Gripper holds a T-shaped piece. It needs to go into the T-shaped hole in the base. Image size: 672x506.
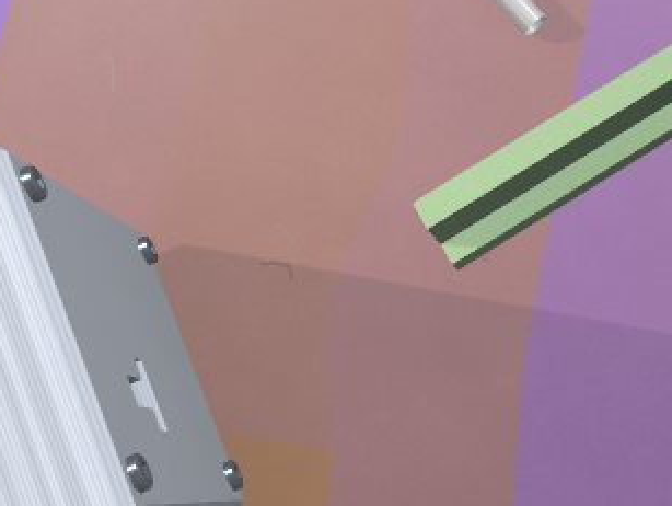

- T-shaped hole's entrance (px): (143, 393)
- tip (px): (429, 228)
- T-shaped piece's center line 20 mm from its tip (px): (560, 147)
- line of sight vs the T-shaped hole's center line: 77°
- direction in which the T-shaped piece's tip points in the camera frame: [-0.85, 0.52, -0.08]
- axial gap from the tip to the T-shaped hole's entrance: 4.39 cm
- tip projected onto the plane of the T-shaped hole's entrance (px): (106, 368)
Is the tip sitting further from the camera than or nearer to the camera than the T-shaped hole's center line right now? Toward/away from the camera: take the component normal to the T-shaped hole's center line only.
nearer
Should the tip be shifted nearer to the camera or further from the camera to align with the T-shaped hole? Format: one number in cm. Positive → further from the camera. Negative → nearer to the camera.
1.30
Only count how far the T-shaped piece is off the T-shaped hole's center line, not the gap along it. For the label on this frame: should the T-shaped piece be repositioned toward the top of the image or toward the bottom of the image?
Bottom
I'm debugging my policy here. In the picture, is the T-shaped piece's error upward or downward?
Upward
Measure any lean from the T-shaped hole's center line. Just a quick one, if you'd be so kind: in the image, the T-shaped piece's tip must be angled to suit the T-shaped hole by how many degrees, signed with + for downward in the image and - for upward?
-8°
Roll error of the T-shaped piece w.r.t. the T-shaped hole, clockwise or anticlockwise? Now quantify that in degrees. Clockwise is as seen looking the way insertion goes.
clockwise, 10°
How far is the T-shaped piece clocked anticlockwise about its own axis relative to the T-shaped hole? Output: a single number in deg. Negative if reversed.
-10
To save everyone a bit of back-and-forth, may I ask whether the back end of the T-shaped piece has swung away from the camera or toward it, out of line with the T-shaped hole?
Toward
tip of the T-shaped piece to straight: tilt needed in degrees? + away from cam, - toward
-4°
